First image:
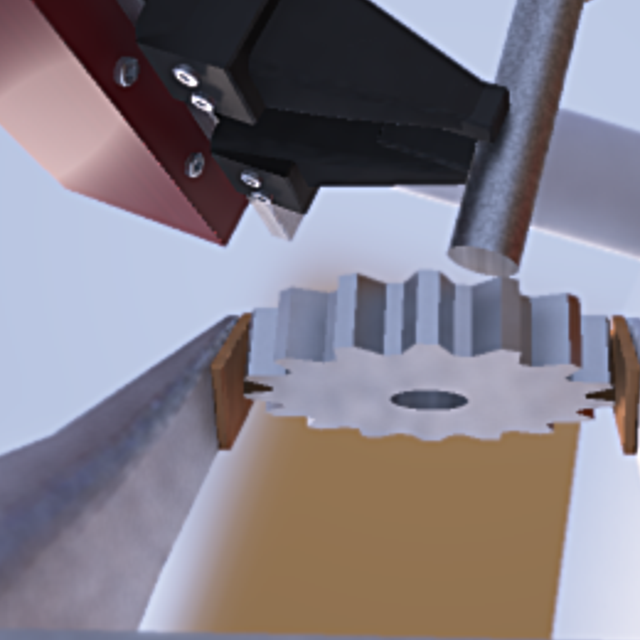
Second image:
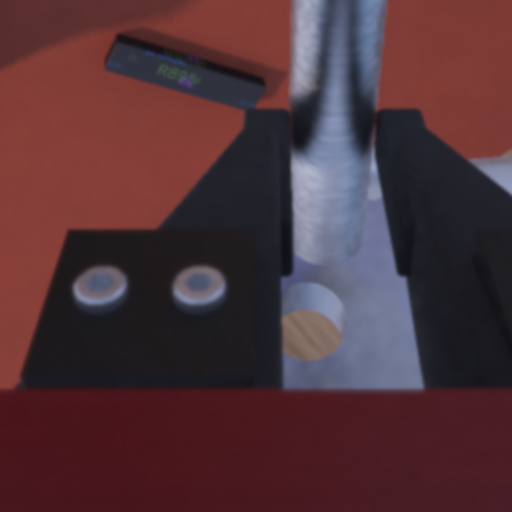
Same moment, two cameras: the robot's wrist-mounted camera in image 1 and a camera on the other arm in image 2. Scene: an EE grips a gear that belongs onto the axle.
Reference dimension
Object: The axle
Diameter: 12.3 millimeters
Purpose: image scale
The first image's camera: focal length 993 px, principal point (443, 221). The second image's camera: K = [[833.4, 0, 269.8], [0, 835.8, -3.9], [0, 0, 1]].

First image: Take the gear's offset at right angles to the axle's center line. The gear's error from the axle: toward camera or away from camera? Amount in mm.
Away from camera, 3.4 mm.
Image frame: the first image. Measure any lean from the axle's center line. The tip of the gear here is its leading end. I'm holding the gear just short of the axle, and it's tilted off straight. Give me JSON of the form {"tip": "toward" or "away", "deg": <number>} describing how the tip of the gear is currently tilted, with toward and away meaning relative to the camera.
{"tip": "away", "deg": 3}
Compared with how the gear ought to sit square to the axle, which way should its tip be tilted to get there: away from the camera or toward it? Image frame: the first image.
Toward it
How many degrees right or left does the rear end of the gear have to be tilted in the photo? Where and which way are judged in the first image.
13° left.
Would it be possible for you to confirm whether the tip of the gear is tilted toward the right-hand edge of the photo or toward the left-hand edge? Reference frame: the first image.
It is tilted toward the left-hand edge.
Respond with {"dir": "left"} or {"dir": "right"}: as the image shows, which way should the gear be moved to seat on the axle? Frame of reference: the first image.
{"dir": "right"}
